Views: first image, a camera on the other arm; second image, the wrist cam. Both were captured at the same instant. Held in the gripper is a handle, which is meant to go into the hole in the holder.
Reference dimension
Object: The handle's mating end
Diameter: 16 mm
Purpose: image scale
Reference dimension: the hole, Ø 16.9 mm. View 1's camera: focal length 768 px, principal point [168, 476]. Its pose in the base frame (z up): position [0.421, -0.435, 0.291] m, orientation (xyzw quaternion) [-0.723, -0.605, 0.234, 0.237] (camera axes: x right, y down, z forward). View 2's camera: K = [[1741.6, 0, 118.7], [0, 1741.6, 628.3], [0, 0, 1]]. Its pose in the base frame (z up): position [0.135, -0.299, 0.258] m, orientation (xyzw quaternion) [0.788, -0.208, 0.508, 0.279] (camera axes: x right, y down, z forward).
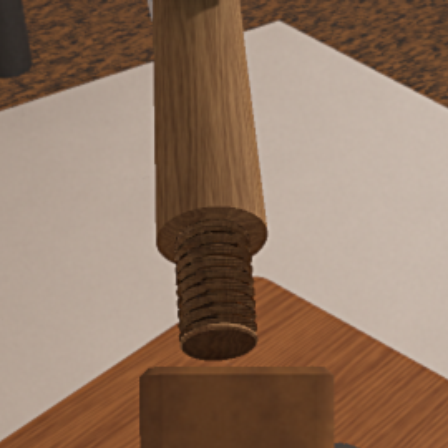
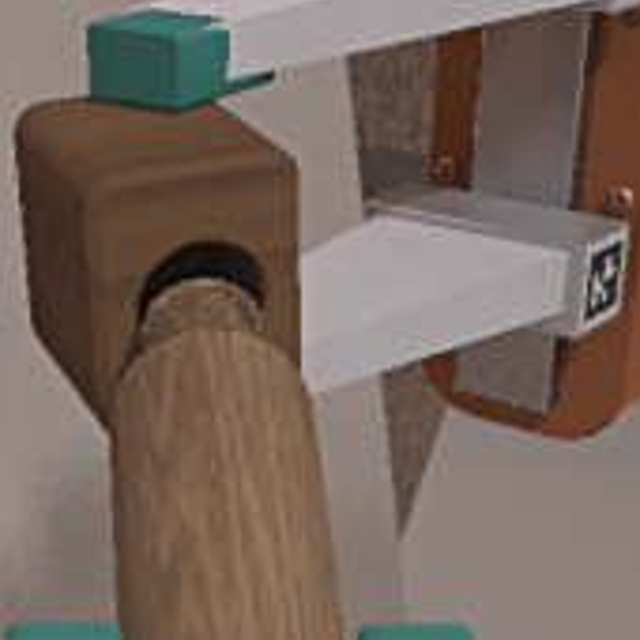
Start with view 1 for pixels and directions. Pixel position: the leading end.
[218, 345]
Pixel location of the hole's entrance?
[225, 373]
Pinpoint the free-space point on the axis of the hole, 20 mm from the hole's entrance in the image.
[225, 269]
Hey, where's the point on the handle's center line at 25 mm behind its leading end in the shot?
[211, 234]
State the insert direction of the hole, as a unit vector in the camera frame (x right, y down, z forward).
[0.01, 1.00, 0.04]
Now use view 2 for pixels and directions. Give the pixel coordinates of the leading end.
[202, 336]
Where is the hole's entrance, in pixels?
[202, 310]
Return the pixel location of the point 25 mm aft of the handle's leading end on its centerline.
[211, 429]
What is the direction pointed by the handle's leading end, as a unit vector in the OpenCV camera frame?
[0.00, -0.55, 0.83]
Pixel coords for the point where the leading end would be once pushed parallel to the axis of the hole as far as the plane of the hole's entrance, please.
[187, 320]
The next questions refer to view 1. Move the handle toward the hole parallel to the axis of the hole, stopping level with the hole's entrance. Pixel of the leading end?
[219, 374]
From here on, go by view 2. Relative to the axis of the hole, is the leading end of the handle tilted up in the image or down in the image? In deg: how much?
3 degrees up
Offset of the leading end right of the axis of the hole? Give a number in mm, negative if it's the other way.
-2
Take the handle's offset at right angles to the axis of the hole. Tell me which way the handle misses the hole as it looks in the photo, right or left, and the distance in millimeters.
Left, 2 millimeters
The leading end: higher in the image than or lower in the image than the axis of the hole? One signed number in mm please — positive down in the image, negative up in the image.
+1
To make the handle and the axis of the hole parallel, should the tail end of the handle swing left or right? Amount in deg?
17 degrees right
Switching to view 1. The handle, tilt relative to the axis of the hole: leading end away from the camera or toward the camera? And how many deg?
17 degrees toward
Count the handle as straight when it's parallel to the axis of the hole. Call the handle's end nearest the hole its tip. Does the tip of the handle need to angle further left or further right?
Further left
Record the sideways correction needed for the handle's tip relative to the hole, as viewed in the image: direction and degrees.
Left, 3°
